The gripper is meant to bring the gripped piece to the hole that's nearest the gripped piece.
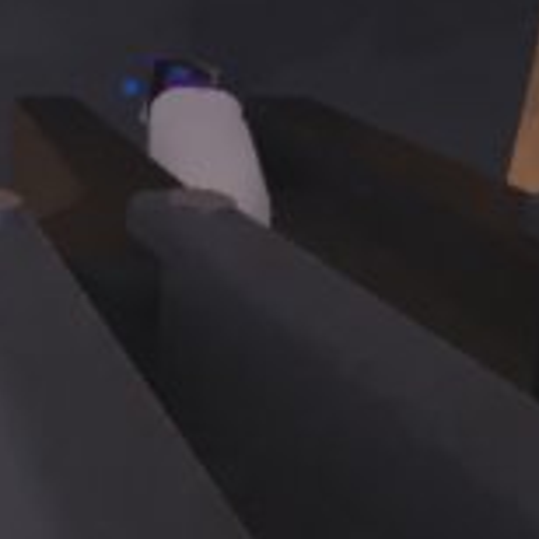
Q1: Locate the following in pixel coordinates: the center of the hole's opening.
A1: [179, 91]

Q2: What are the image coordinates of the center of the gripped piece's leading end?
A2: [192, 107]

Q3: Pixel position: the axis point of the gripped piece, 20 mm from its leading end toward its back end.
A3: [197, 148]

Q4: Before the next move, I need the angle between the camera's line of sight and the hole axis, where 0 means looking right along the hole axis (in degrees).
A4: 19.1

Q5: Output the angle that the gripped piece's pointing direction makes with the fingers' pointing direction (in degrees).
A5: 21.4

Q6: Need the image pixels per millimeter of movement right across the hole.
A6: 7.7

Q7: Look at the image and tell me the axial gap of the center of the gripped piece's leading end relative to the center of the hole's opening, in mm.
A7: 6.4

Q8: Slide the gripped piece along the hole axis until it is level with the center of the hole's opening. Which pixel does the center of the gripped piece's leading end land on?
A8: [180, 96]
